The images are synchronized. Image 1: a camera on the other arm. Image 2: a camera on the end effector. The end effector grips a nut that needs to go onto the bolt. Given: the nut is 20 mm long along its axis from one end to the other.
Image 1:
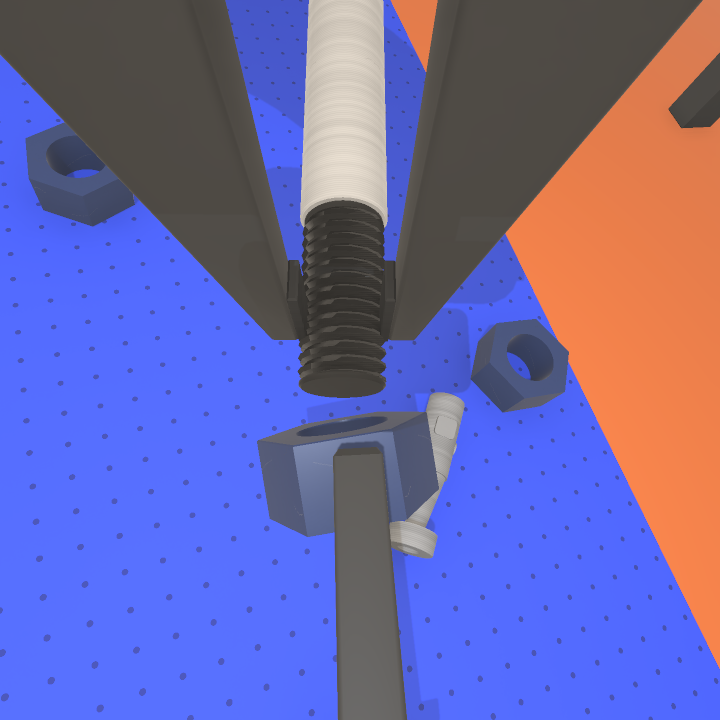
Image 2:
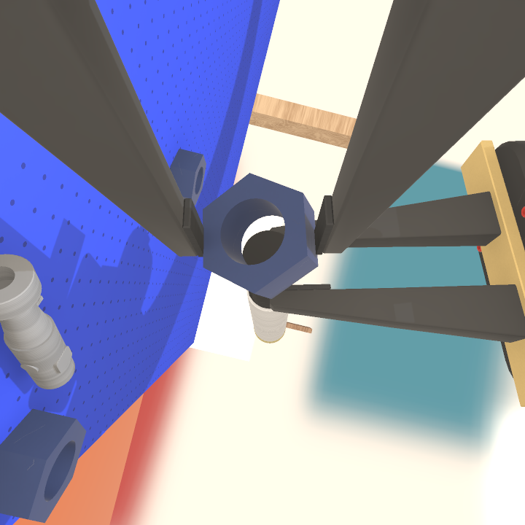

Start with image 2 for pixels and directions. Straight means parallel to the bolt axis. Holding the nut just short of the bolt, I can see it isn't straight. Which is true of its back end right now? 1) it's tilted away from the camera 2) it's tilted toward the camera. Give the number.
2
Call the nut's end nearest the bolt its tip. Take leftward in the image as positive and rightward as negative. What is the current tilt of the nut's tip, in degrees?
-17°
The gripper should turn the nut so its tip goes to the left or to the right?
So the tip goes to the left.
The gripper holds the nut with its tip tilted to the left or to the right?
The tip is tilted to the right.
